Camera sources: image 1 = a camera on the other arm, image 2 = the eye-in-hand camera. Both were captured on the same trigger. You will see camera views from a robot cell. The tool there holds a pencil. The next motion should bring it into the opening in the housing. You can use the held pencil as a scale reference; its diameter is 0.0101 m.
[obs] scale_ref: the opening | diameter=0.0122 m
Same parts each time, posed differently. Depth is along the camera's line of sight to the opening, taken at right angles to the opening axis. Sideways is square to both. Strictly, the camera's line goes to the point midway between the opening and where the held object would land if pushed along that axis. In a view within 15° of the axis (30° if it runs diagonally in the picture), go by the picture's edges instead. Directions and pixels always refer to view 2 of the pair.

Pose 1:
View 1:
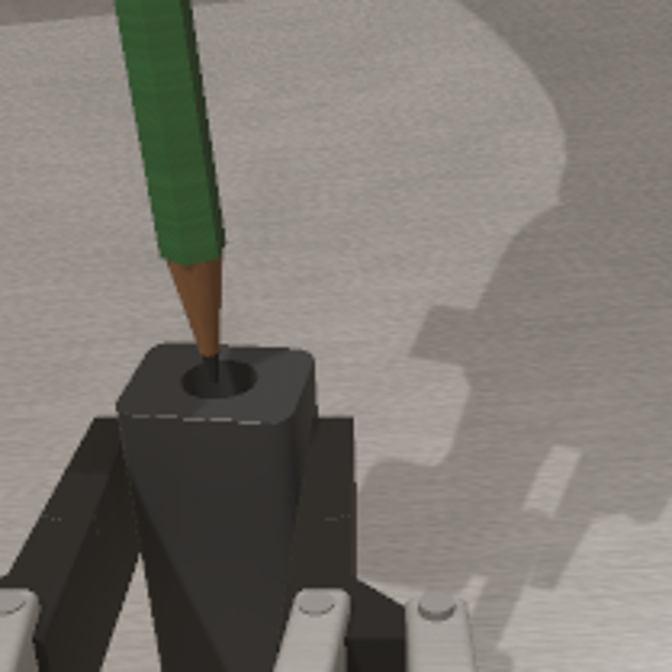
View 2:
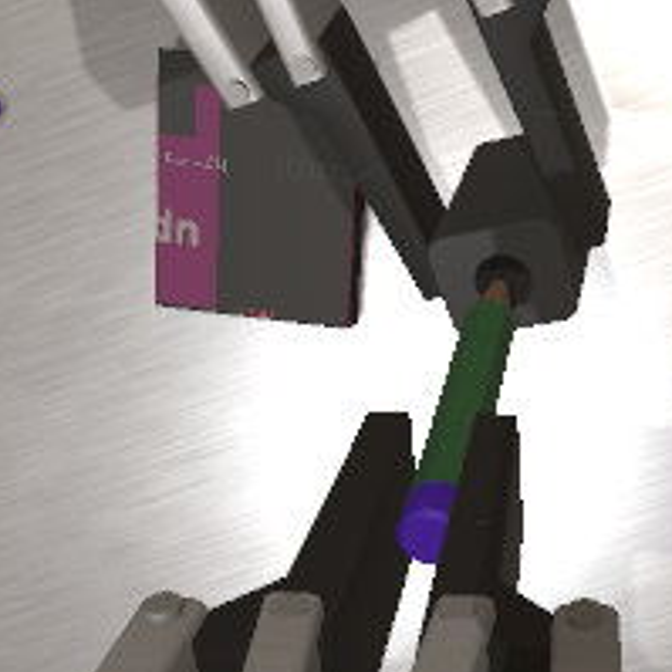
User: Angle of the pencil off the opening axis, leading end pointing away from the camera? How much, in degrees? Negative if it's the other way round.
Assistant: 2

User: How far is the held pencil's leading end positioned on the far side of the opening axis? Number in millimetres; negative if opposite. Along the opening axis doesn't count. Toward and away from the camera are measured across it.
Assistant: -1.4
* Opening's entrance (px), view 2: (503,281)
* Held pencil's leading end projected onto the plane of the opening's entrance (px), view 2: (502,275)

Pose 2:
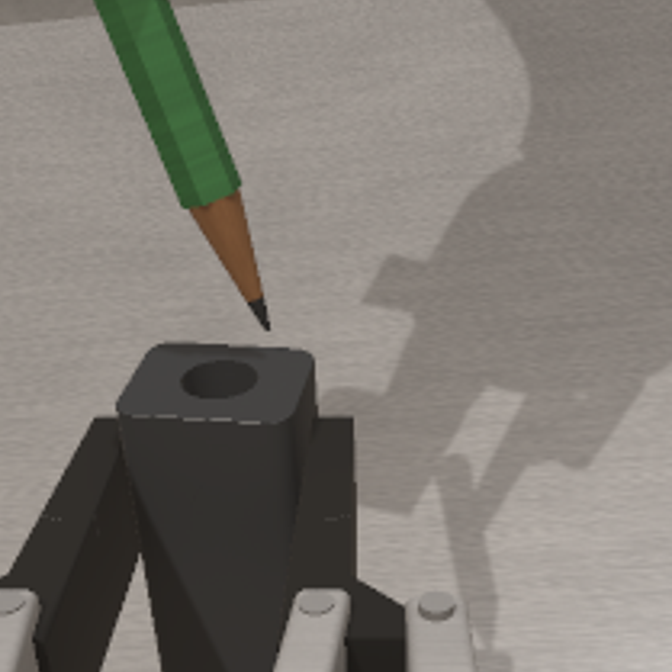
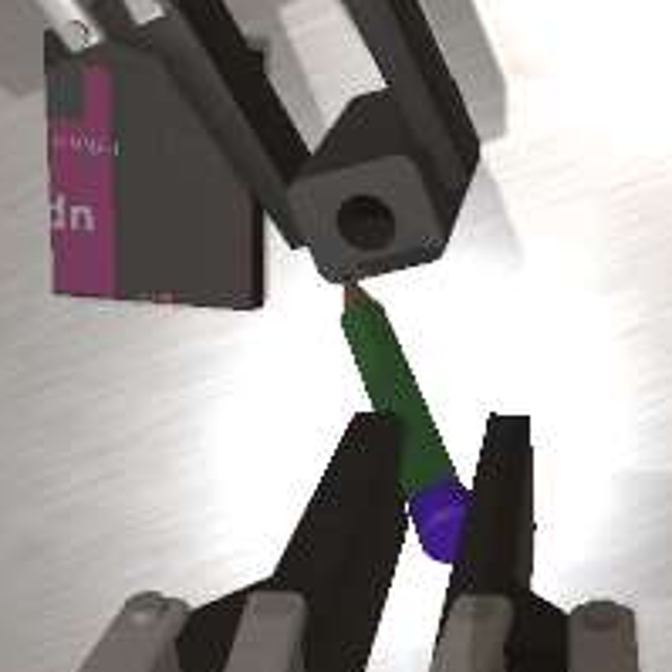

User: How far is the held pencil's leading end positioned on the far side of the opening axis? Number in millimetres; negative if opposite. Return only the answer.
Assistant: 9.9
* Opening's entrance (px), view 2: (366,223)
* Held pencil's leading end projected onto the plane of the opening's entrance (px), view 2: (350,265)

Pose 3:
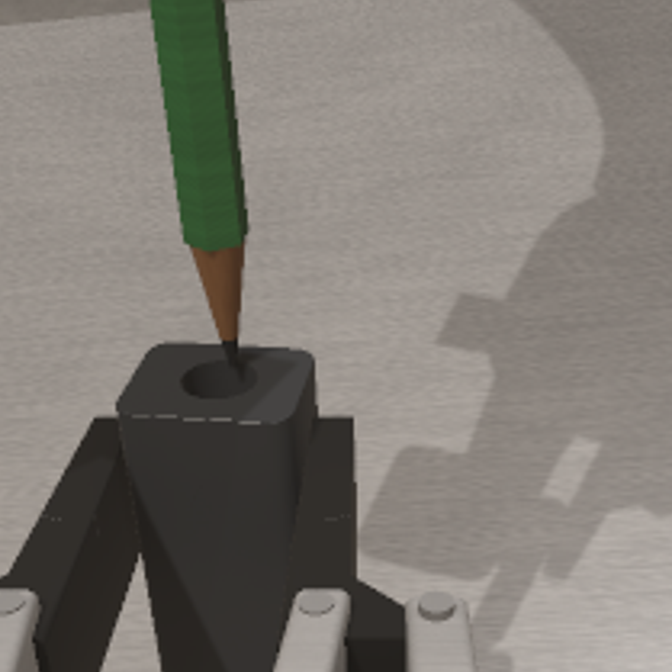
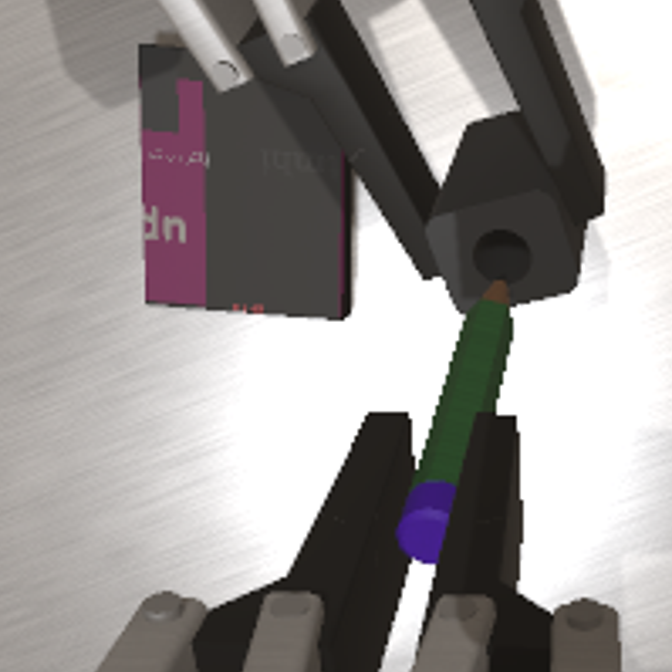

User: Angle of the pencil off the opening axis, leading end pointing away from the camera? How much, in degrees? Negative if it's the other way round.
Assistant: 1

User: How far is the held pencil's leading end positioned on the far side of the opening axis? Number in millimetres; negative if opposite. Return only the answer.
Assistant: 3.9
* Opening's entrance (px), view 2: (502,257)
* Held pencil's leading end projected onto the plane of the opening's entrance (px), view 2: (502,275)

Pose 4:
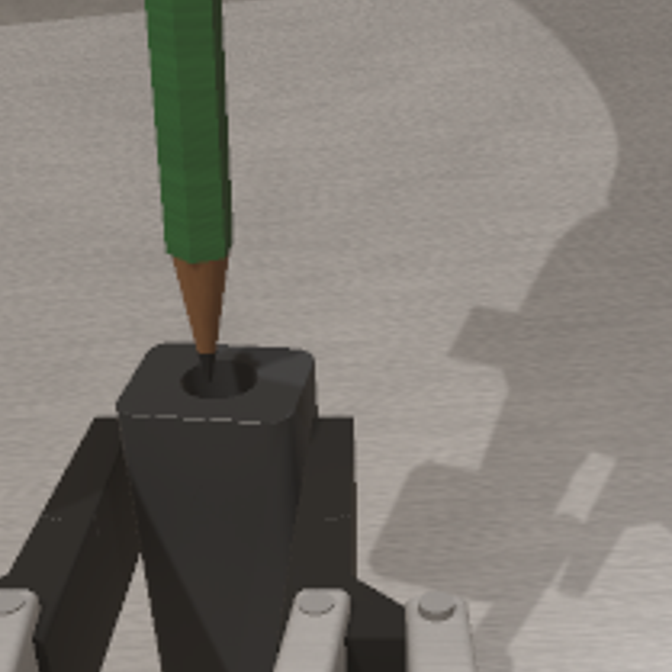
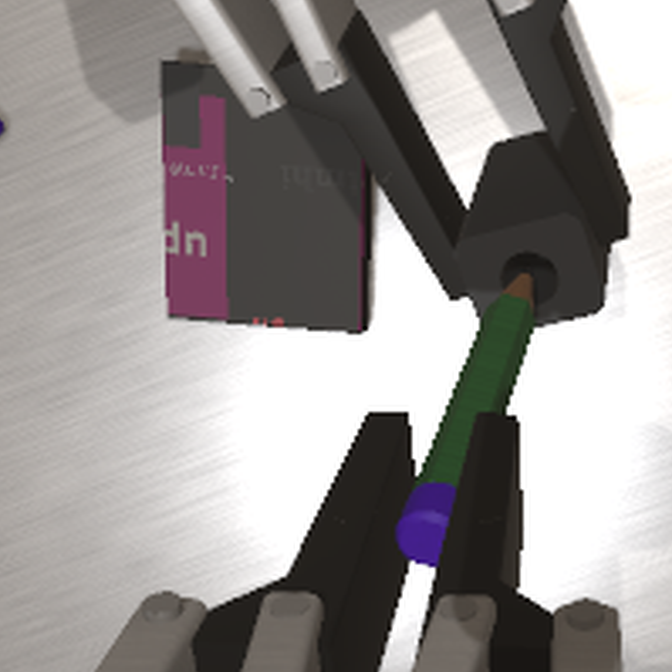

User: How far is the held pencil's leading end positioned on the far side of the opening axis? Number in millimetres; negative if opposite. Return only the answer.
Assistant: -2.9
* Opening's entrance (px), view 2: (529,279)
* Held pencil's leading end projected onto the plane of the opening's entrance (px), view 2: (529,266)

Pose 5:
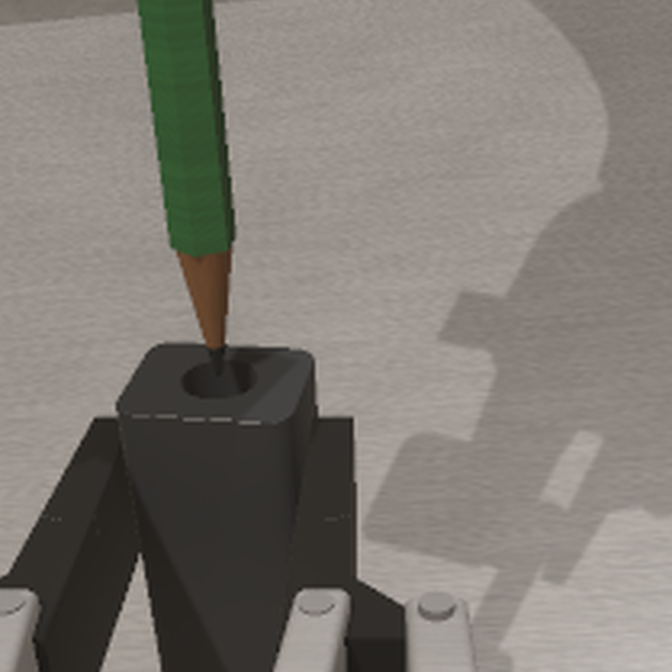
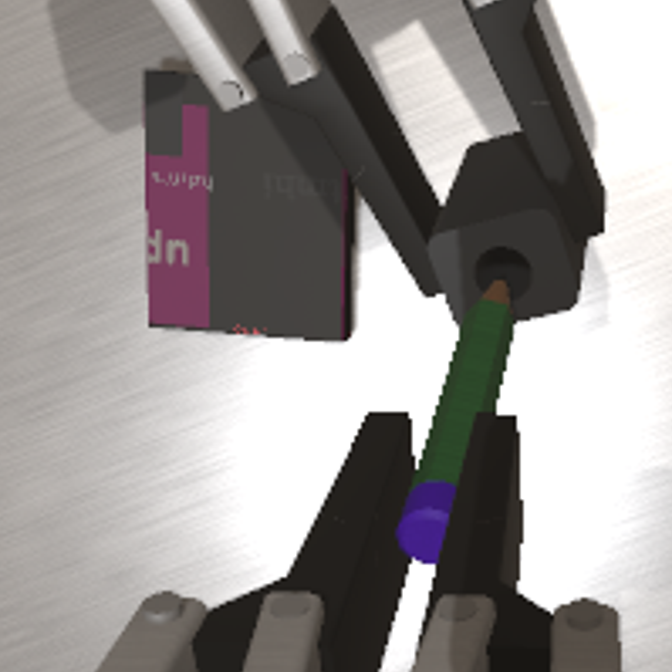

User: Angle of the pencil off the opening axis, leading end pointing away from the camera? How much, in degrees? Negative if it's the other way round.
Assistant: 0

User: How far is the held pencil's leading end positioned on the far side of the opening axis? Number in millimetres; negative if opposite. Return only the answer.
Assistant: 0.0
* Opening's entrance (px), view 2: (503,274)
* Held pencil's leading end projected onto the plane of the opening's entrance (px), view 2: (503,274)

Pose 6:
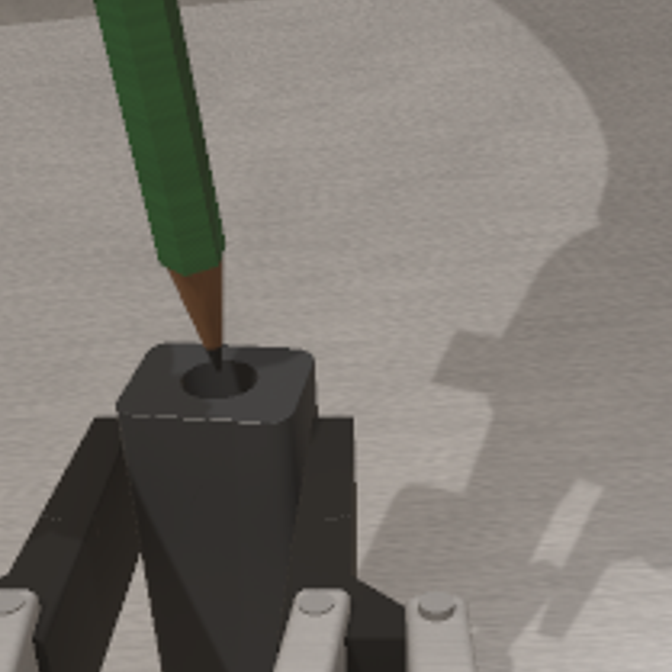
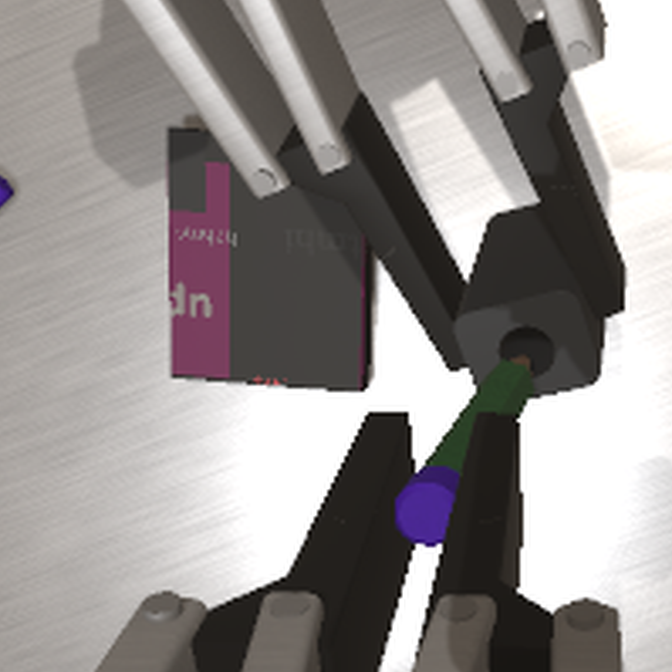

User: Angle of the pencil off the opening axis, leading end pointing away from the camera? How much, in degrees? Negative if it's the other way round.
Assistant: 12

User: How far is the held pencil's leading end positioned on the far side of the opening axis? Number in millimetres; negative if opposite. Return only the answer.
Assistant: 0.3
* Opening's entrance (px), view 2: (527,352)
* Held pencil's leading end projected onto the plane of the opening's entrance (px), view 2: (527,353)
